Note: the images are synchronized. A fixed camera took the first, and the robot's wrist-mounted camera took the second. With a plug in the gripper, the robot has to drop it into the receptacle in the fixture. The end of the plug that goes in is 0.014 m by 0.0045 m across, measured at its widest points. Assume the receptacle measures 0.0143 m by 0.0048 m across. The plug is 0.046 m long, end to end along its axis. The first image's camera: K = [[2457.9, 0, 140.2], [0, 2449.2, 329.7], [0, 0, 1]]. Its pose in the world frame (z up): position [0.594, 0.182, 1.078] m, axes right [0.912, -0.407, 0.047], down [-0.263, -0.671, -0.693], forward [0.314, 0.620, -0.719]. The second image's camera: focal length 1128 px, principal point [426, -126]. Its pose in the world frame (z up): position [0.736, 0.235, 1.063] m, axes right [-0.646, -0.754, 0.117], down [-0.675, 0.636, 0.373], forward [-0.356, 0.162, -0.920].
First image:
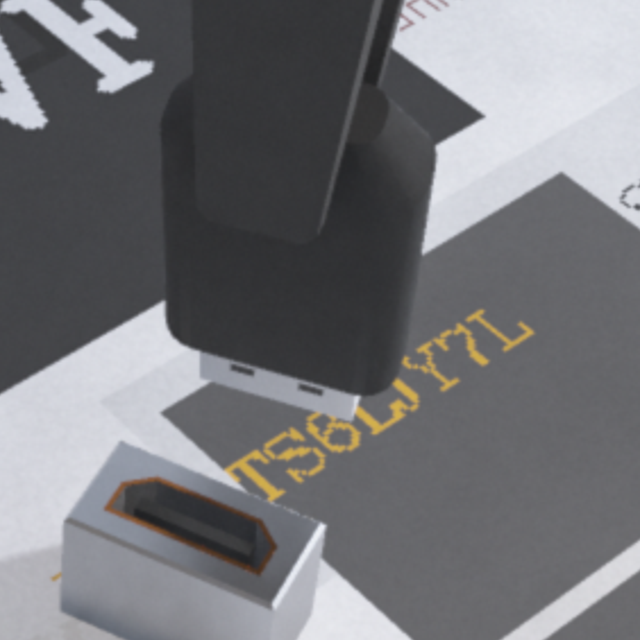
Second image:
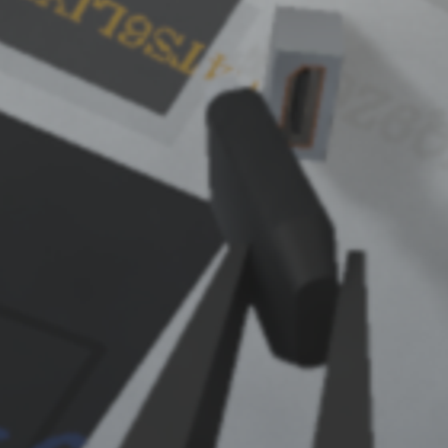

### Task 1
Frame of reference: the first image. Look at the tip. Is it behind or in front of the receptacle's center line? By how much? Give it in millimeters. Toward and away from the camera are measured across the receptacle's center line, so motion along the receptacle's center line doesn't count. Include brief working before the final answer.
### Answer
The first image: tip at [282, 379], receptacle at [195, 520]
The second image: tip at [220, 117], receptacle at [300, 106]
Let g be the gap along the axis, d the offset away from the first image's camera, and s the offset to the right in the first image
s ≈ 6.2 mm
In the first image it looks 13.2 mm out along the axis: 0.64 g + 0.77 d - 0.02 s = 13.2
In the second image it looks -11.9 mm across the axis (right is positive): -0.98 d - 0.19 s = -11.9
Solving: g = 7.7 mm, d = 10.9 mm
So: Behind, 10.9 mm

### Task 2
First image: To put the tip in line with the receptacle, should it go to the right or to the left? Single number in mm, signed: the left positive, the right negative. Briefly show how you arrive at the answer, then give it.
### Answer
Tip at [282, 379], receptacle at [195, 520]
Gap along the axis ≈ 7.7 mm
Pushed straight in, it lands at [275, 436]
Its miss has a component of 69.6 px to the right
Scale that way ≈ 11.22 px/mm
Offset = 69.6 / 11.22 = 6.2 mm
So: 6.2

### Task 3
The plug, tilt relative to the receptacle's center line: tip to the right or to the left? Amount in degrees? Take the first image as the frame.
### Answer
Right, 2°

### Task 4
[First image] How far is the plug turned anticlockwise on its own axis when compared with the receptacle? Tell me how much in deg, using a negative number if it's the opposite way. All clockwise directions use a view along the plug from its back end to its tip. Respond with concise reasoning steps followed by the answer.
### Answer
Across its tip, its midline runs from [207, 357] to [358, 401]
Matched to the receptacle, that would run from [211, 348] to [354, 411]
So it's rolled about 9° anticlockwise
So: 9

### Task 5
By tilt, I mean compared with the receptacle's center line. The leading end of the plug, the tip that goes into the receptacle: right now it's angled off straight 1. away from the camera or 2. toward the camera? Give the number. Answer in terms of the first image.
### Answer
1

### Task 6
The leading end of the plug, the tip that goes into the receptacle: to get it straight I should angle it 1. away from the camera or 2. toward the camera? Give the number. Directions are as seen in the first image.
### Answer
2
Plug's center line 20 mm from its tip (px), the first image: [289, 270]
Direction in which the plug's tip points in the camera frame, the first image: [0.02, 0.46, 0.89]
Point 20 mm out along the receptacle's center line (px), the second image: [303, 186]
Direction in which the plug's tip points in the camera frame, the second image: [-0.40, -0.33, 0.85]
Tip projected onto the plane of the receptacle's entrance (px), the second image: [223, 88]

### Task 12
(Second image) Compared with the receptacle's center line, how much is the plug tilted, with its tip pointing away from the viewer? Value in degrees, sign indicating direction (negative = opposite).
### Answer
2

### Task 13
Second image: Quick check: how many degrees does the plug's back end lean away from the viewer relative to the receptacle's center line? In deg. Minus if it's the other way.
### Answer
-2

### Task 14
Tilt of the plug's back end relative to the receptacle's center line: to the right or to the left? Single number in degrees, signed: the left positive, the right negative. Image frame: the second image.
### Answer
-17

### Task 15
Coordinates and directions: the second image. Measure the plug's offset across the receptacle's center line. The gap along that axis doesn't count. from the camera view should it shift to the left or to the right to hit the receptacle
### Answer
to the right
